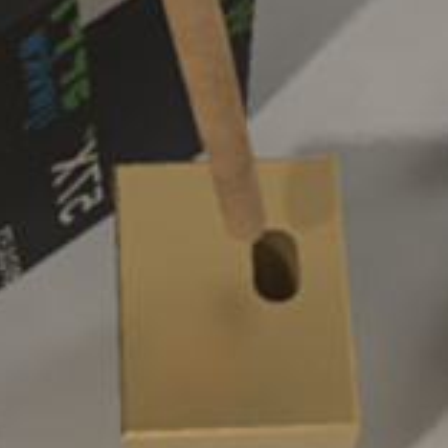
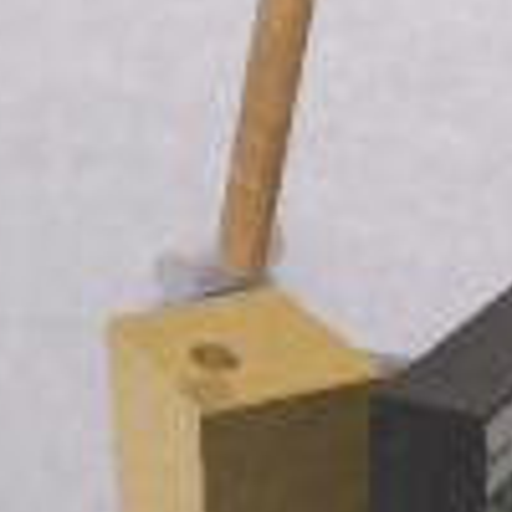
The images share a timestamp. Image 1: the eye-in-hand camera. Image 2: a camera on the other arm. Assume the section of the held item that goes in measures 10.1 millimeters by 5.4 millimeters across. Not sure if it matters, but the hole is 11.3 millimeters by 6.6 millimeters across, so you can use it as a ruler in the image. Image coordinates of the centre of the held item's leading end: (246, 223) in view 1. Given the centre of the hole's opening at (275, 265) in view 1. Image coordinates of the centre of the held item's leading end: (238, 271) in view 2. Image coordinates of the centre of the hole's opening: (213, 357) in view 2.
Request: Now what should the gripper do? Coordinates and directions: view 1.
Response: Swing the held item's top 10° right and 4° toward the camera, pivoting on its bottom. Roll it 10° clockwise, as seen from its top. Shift the held item 4.6 mm right and 0.6 mm away from the camera. Then push it straight in.
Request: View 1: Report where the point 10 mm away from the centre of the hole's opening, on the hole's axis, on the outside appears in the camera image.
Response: (280, 234)
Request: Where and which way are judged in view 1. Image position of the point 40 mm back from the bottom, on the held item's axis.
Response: (198, 31)
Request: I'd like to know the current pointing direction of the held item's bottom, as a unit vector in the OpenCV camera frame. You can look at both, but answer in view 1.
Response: [0.20, 0.42, 0.88]
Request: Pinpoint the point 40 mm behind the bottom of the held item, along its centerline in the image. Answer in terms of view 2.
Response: (281, 25)
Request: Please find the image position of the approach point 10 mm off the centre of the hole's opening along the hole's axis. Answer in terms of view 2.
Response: (211, 298)
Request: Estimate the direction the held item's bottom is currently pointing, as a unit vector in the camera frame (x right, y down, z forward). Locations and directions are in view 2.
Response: [-0.20, 0.89, 0.41]
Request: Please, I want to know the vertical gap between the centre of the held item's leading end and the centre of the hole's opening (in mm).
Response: 13.6 mm
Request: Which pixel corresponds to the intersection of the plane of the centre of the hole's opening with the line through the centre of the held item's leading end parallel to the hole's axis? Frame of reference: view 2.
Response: (240, 352)
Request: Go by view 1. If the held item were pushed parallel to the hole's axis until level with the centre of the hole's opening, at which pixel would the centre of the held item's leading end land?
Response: (242, 266)
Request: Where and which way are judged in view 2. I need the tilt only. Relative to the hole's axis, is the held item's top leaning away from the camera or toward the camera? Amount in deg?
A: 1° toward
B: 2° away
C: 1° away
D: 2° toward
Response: D
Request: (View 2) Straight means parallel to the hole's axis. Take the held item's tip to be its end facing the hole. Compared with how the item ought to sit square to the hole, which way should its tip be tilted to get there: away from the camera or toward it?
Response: Toward it
